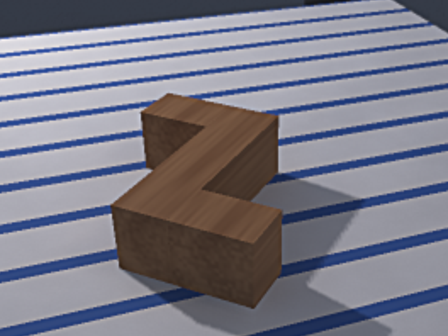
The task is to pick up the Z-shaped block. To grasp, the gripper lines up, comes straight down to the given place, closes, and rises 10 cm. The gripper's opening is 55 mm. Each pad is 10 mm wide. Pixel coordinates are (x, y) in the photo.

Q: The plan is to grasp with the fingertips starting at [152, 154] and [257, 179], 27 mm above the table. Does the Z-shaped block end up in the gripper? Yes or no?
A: Yes
